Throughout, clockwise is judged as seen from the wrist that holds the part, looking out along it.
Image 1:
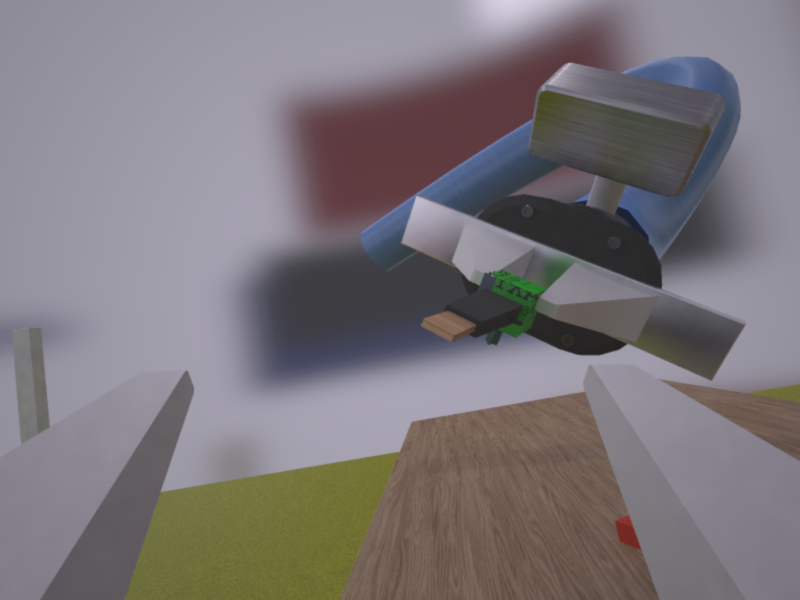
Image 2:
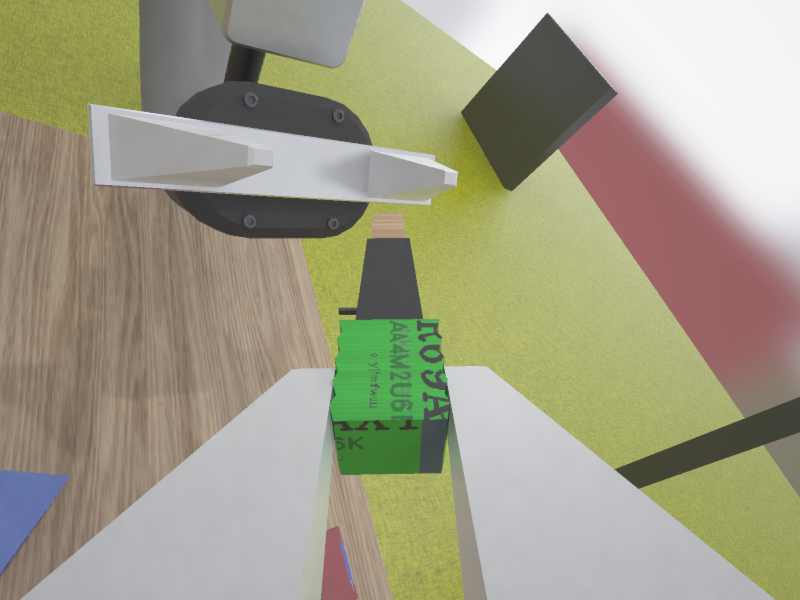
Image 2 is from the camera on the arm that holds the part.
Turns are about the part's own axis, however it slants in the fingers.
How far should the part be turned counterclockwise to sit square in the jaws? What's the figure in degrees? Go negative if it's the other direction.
0.0
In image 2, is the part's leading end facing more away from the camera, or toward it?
Away
